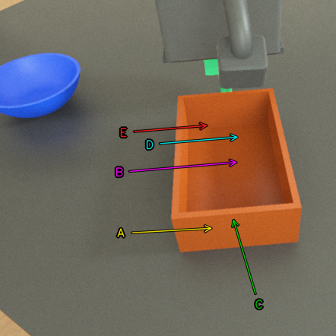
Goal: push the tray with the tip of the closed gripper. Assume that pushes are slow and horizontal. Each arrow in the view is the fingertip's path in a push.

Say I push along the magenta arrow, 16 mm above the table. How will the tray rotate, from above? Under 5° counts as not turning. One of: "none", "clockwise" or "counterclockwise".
none

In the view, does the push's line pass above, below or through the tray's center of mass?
Through it

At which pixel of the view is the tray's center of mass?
[231, 165]

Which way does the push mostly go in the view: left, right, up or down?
right

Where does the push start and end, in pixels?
From [129, 171] to [235, 162]
